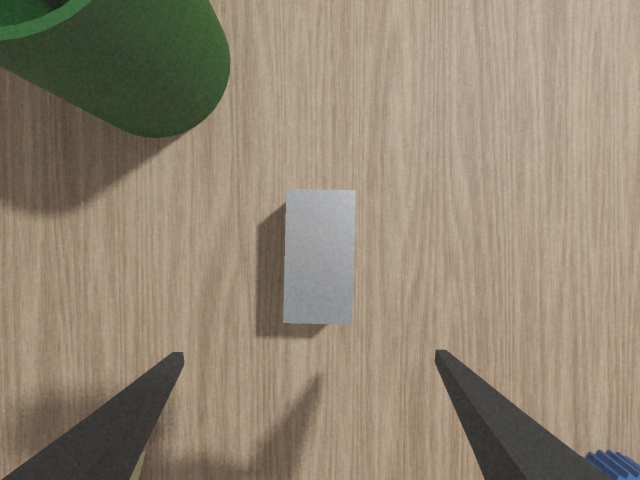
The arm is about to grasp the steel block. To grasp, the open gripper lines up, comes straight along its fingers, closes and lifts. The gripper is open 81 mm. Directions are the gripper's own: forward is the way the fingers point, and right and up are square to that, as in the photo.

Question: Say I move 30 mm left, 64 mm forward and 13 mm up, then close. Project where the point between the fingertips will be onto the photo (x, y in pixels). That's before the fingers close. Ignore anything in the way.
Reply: [249, 255]

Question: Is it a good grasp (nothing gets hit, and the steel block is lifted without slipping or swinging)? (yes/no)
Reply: no
